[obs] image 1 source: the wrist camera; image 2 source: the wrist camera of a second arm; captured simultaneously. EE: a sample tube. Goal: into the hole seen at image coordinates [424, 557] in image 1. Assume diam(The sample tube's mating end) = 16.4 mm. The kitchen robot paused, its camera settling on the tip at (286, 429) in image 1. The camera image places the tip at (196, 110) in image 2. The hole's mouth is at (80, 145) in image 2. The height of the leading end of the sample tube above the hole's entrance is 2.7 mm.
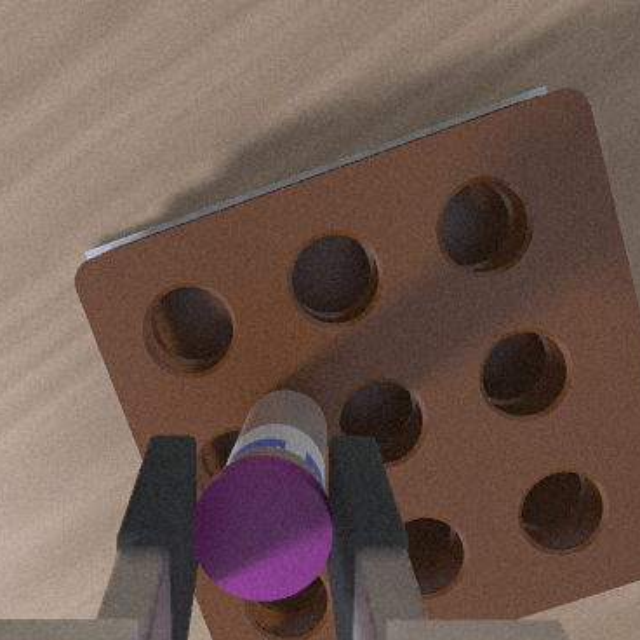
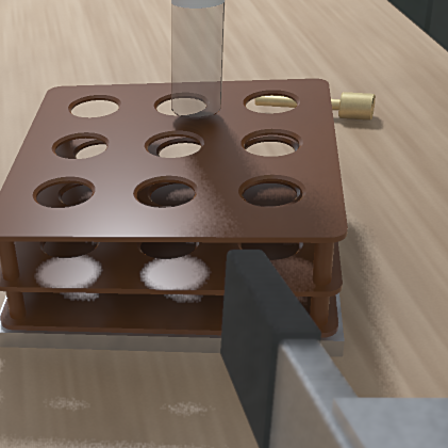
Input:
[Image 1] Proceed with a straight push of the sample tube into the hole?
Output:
No. Swing the sample tube's tail end 4° right, pivoting on its tip. Move the sample tube 19.5 mm right and 35.3 mm farther from the camera. Then push it straight in.
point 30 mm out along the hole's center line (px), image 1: (447, 611)
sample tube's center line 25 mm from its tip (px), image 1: (279, 458)
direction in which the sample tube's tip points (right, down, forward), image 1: [0.06, -0.28, 0.96]
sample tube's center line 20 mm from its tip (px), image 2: (197, 49)
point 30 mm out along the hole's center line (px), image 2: (70, 54)
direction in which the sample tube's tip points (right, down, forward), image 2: [0.06, 0.83, 0.56]
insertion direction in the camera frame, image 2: [0.10, 0.79, 0.60]
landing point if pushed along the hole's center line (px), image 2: (196, 118)
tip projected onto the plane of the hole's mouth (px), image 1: (285, 426)

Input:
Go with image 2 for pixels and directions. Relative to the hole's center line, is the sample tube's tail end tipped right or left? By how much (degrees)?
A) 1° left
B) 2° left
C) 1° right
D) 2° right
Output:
D

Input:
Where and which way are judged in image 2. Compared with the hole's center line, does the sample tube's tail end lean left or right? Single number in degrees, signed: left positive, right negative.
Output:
-2
